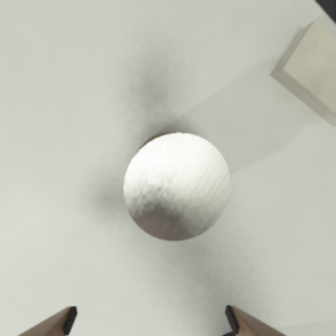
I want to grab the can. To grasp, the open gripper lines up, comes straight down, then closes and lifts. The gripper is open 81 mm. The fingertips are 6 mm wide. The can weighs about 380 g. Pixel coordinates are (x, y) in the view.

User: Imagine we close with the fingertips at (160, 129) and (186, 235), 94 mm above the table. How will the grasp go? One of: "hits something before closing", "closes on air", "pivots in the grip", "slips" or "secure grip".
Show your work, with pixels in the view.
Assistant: Way in: clear.
The fingers overlap it by 16 mm from their tips.
Width at the pads: 73 mm
Once gripped, the pads press on it head-on.
Weight: about 380 g
Center of mass: (170, 178), 1 mm horizontally from the middle of where it's gripped
The pads can hold that.
Answer: secure grip
